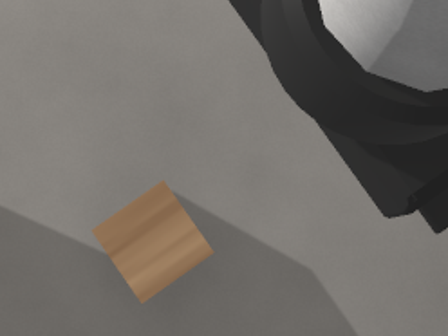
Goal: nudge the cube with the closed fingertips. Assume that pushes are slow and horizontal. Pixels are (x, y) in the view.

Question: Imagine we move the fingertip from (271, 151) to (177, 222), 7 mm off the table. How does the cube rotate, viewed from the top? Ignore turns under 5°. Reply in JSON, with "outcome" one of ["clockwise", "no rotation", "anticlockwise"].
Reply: {"outcome": "no rotation"}

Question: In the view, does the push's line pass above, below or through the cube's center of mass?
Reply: Through it

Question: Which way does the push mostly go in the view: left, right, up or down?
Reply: left
